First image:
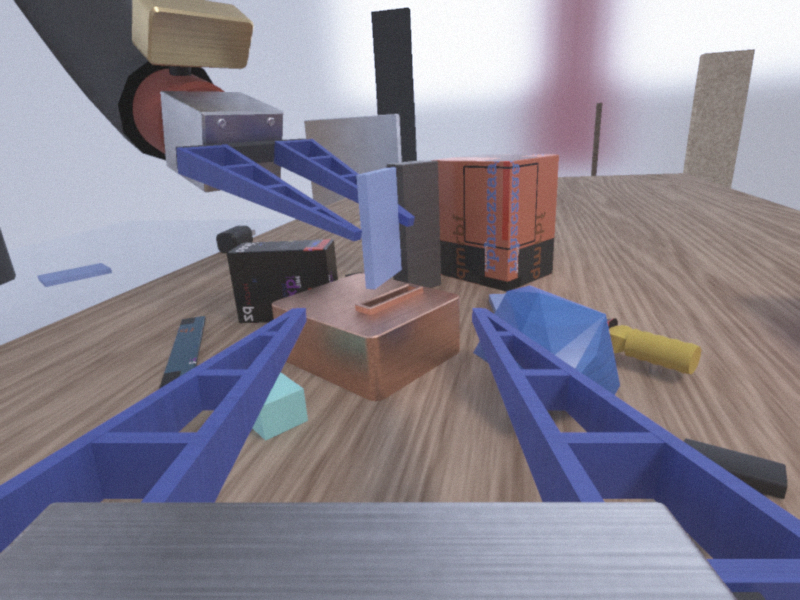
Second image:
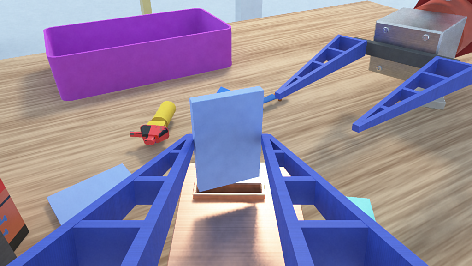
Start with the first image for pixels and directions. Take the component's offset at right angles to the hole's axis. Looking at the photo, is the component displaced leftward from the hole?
Yes
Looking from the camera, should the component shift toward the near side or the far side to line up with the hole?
Near side
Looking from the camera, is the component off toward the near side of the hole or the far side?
Far side
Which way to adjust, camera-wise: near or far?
Near.
